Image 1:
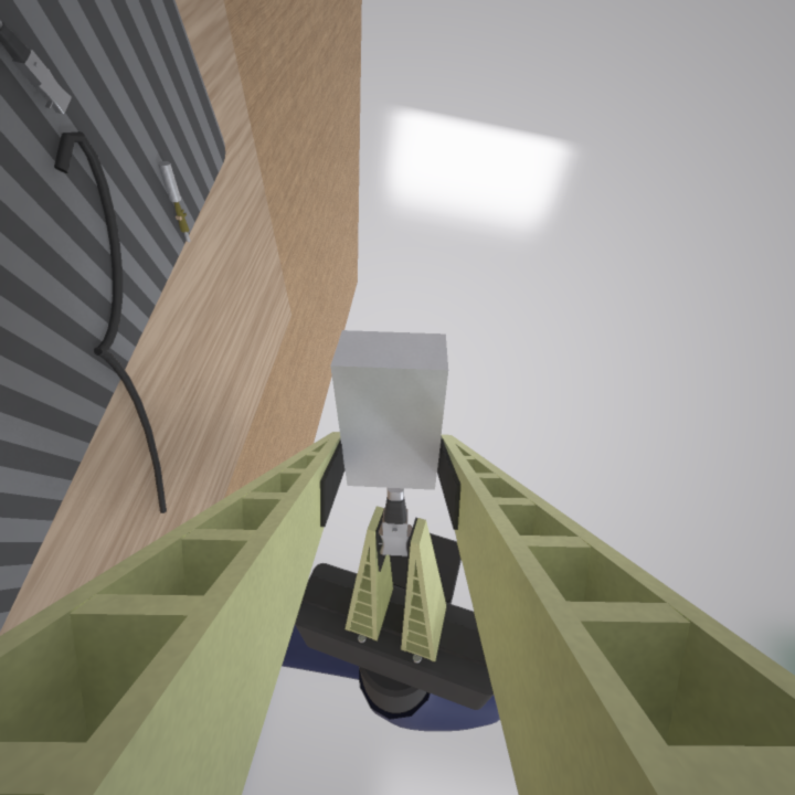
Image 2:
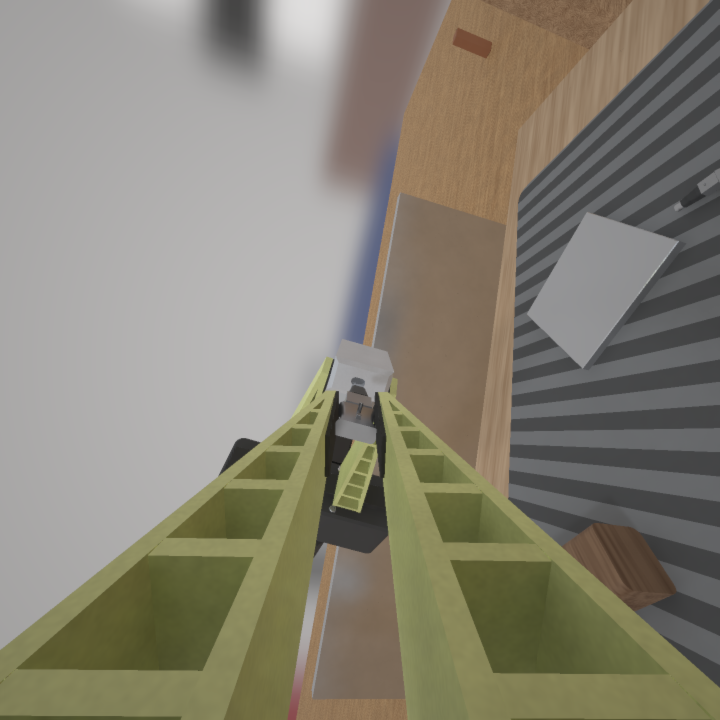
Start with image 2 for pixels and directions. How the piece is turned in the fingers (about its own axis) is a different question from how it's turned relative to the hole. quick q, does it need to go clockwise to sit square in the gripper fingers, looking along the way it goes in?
no
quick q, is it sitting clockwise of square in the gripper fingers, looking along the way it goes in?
yes
